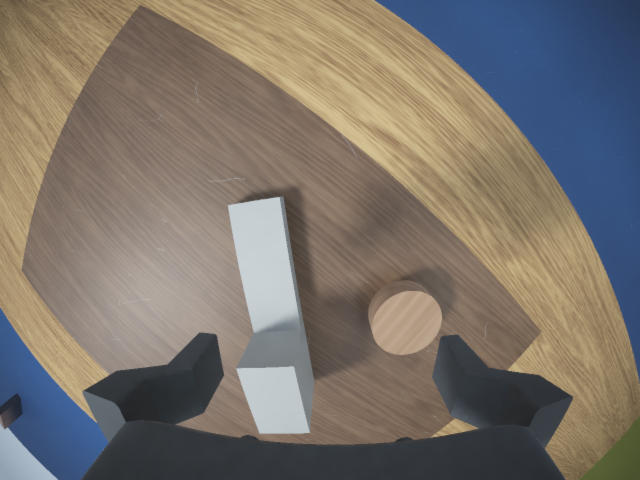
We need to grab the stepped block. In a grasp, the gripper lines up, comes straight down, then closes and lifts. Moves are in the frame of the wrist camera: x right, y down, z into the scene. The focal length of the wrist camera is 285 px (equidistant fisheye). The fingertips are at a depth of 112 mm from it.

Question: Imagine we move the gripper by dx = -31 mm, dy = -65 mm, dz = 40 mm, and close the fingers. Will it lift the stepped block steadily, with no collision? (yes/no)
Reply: no

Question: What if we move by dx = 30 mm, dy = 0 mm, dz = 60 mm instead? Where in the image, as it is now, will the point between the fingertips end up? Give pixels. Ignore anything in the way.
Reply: (373, 322)

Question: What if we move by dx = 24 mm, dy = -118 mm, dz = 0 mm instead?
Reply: (381, 89)

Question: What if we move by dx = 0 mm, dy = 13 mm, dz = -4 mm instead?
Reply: (328, 392)

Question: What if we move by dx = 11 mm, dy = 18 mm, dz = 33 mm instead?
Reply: (346, 367)
